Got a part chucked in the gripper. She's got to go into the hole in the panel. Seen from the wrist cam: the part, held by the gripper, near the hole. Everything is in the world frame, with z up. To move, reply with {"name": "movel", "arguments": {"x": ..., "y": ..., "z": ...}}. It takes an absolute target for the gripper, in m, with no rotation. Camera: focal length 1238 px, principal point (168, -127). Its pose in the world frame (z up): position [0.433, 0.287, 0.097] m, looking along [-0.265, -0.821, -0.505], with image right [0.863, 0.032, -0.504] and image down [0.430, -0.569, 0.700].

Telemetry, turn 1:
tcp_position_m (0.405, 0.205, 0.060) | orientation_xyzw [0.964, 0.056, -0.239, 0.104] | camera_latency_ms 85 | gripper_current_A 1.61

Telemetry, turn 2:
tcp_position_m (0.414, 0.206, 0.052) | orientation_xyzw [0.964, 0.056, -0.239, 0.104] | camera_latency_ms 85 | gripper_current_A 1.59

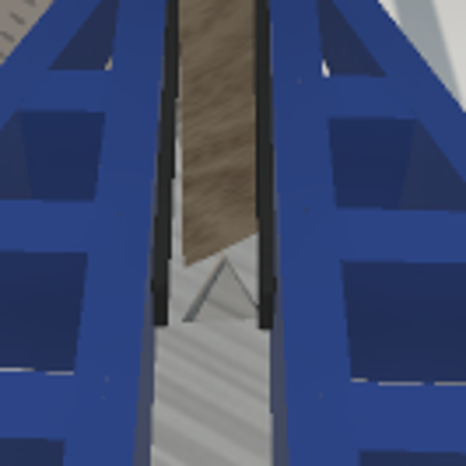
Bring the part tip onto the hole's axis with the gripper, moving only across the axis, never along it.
{"name": "movel", "arguments": {"x": 0.414, "y": 0.206, "z": 0.053}}
